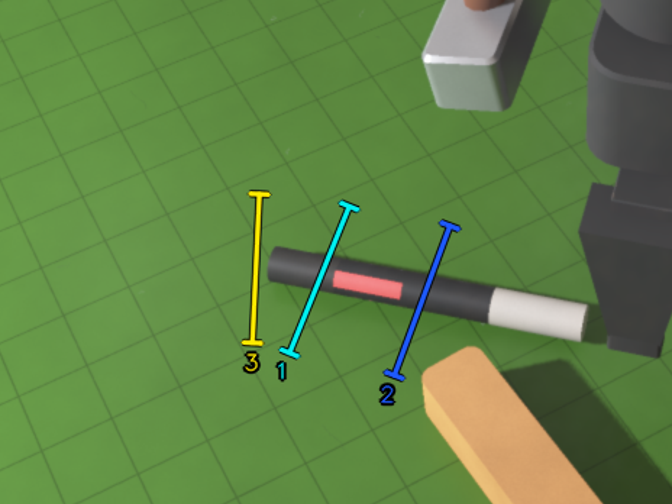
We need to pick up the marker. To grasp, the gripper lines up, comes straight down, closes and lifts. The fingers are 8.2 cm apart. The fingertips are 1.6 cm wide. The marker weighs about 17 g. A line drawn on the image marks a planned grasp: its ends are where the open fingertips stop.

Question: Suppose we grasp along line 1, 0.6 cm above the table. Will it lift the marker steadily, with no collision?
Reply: Yes
